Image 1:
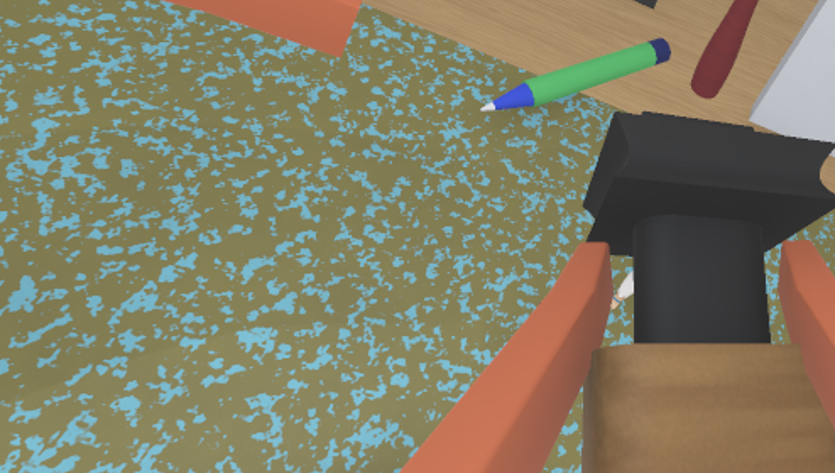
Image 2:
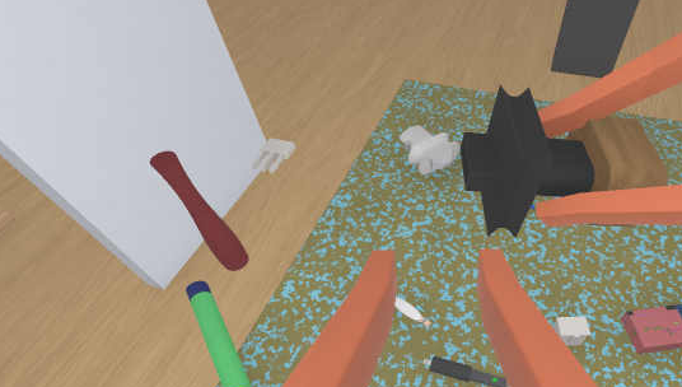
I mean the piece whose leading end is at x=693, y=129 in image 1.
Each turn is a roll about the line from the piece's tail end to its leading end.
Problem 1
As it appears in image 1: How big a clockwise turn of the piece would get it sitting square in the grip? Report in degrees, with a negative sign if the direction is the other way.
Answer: -19

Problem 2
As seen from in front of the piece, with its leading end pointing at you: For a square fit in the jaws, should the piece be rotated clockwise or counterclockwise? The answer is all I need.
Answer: Clockwise
